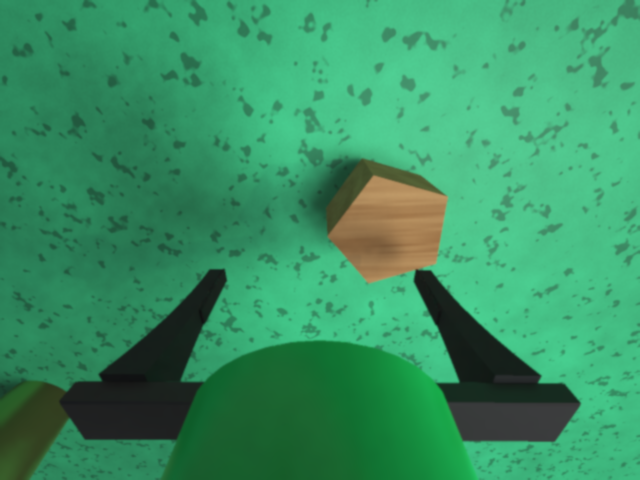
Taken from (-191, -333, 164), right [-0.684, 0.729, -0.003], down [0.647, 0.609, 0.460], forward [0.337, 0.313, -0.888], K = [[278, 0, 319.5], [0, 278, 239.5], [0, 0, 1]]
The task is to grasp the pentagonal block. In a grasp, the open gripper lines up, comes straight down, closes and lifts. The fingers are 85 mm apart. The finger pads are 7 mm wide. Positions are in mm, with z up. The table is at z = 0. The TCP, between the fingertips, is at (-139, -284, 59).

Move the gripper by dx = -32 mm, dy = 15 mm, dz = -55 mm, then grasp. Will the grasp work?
Yes.

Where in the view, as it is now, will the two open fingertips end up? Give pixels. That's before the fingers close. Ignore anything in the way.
(304, 205) and (445, 206)

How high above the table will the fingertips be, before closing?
5 mm

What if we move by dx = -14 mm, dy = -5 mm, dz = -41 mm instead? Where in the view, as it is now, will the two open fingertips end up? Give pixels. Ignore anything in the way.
(255, 213) and (407, 214)

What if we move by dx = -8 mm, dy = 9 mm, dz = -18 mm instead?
(260, 254) and (427, 255)

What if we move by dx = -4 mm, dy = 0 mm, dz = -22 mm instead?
(243, 245) and (406, 246)

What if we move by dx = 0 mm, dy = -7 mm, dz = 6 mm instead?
(208, 272) and (408, 273)
